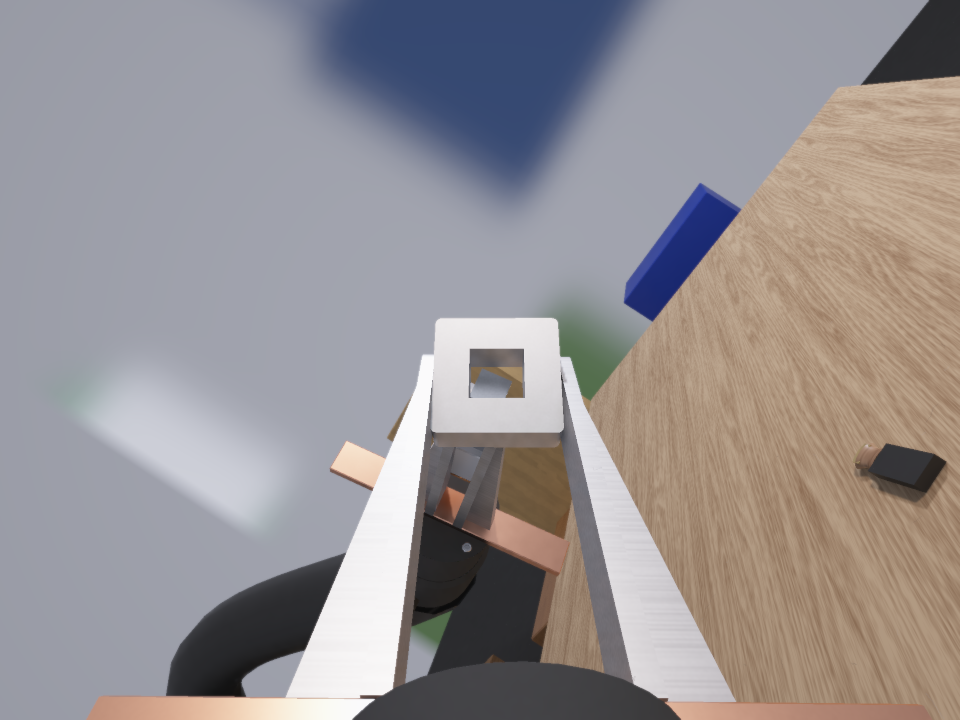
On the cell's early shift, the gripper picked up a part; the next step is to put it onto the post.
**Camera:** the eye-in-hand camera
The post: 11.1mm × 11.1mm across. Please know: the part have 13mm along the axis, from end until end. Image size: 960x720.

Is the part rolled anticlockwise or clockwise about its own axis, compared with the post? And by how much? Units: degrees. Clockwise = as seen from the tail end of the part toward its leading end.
Anticlockwise, 23°
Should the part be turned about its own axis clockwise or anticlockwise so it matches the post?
Clockwise
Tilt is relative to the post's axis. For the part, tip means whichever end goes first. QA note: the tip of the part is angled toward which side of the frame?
Right
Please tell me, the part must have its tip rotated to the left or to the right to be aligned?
To the left.
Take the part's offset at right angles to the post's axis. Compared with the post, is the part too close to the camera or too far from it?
Too close
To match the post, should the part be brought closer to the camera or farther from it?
Farther
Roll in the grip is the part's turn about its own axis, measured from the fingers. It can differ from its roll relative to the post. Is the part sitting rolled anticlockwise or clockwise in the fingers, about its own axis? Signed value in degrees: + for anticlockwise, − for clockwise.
0
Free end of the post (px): (490, 388)
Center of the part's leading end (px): (496, 390)
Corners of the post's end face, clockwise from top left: (482, 368), (512, 381), (499, 409), (469, 396)
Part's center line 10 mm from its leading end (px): (496, 376)
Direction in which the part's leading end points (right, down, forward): [0.02, 0.47, 0.88]
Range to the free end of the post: 19.9 cm
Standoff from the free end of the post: 6 mm
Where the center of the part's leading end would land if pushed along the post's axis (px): (494, 396)
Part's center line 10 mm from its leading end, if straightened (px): (500, 379)
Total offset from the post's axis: 3 mm
